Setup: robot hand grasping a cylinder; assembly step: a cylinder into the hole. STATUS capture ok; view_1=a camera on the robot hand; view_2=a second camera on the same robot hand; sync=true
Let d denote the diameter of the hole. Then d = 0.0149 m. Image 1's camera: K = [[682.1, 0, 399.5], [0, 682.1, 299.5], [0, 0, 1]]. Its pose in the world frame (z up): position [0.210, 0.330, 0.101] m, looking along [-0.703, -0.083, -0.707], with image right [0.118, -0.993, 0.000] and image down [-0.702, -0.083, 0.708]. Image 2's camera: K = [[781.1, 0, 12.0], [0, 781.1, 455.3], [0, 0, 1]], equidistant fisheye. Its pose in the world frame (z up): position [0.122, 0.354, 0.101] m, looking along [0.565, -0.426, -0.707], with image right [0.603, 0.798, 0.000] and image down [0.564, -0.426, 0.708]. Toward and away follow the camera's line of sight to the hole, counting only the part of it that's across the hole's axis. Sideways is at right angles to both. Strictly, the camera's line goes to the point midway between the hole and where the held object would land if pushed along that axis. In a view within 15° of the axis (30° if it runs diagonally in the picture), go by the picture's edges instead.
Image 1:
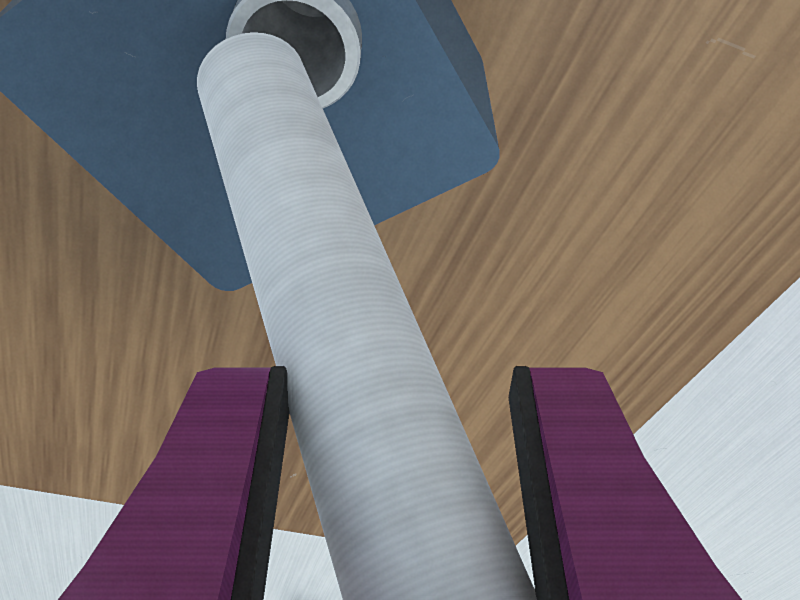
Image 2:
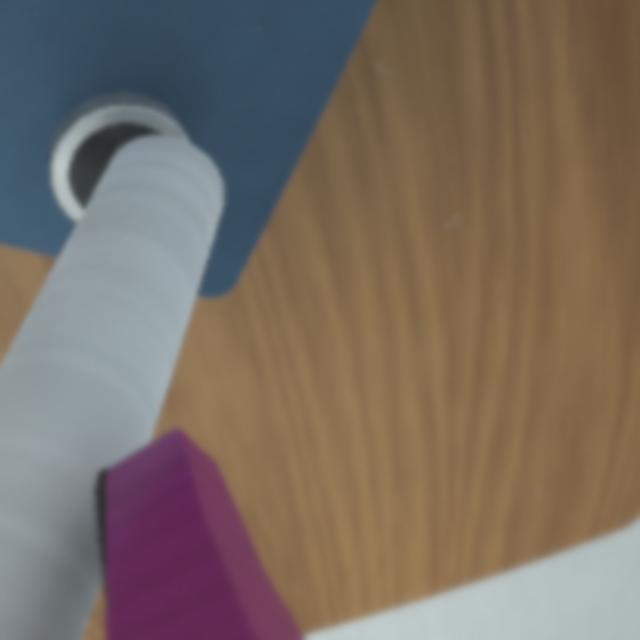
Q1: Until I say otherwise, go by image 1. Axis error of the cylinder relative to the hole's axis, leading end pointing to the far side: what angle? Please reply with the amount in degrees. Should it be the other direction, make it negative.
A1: -1
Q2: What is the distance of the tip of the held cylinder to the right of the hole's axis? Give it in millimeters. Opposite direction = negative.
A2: -4
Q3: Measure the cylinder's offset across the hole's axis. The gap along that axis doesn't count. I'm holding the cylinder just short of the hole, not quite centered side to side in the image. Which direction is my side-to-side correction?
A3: Rightward.
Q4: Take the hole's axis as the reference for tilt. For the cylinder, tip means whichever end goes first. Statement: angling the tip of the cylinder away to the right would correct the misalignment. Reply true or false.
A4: true
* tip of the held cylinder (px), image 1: [252, 81]
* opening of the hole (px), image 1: [293, 53]
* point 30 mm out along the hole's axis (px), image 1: [263, 174]
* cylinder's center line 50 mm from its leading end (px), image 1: [368, 402]
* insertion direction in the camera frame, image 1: [0.00, -0.71, 0.71]
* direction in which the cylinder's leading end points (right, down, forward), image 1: [-0.33, -0.77, 0.55]
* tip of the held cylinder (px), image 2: [164, 188]
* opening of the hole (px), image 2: [124, 174]
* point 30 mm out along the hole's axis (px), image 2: [160, 300]
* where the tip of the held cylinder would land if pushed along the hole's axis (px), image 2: [152, 157]
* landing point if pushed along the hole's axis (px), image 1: [262, 49]
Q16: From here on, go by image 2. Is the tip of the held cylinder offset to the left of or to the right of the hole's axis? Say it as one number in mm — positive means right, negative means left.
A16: 4
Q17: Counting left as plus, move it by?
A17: 4 mm
